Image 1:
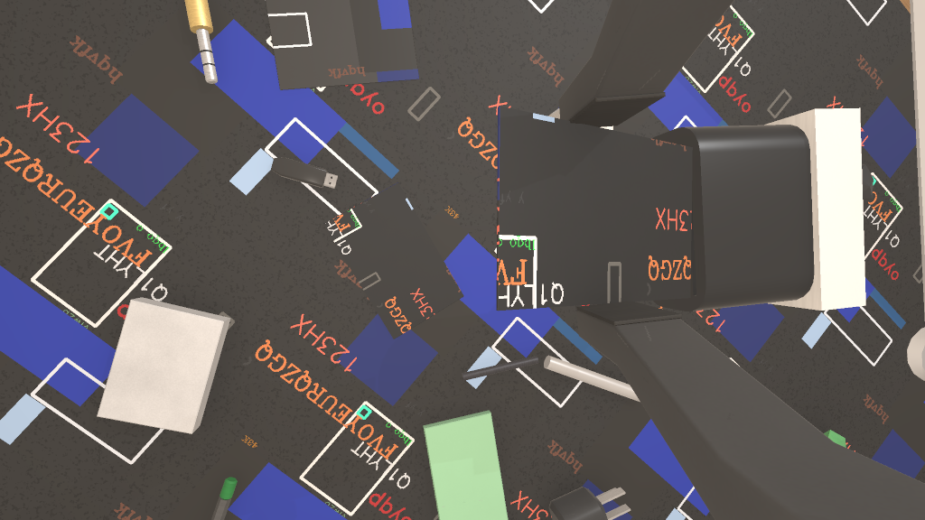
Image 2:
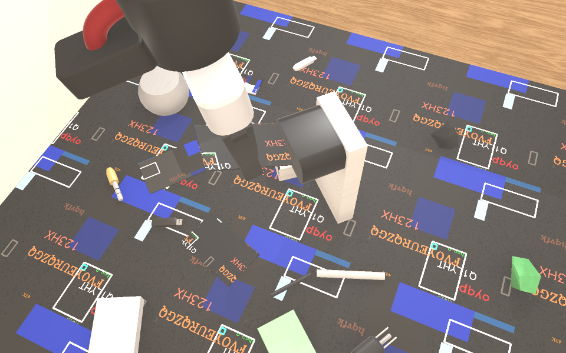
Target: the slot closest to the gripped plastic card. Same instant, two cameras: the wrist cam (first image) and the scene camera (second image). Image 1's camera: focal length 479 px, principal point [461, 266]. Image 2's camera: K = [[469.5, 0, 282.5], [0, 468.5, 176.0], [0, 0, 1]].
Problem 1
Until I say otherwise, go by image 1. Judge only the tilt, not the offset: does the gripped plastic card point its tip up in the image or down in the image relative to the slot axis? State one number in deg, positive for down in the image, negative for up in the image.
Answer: 5

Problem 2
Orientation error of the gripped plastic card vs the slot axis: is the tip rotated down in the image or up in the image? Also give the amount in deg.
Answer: Down, 5°

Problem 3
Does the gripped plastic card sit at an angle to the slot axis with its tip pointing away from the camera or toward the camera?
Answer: Away

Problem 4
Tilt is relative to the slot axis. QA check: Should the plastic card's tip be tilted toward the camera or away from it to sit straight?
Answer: The tip should be tilted 21° toward the camera.

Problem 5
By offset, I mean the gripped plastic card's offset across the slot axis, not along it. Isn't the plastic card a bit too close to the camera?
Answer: Yes

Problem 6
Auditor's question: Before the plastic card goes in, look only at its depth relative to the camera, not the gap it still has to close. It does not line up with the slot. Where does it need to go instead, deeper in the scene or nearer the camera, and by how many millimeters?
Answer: Deeper in the scene, 6 mm
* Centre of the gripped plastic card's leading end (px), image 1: [690, 223]
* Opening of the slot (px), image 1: [691, 222]
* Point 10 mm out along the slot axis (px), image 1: [667, 224]
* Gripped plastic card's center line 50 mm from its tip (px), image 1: [593, 215]
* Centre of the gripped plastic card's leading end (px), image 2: [284, 143]
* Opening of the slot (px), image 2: [289, 145]
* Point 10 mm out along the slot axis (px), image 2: [279, 148]
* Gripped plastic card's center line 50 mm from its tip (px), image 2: [236, 145]
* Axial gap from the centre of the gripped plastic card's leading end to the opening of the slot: 5 mm
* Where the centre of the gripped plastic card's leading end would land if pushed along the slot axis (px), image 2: [289, 141]
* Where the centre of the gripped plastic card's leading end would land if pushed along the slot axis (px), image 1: [702, 222]

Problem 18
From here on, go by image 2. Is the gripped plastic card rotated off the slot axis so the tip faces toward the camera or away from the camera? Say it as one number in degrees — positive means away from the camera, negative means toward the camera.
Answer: 15

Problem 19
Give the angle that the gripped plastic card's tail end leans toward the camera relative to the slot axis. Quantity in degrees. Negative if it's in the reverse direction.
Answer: 15

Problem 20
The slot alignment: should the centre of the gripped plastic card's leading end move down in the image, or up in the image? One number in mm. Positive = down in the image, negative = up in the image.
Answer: 3
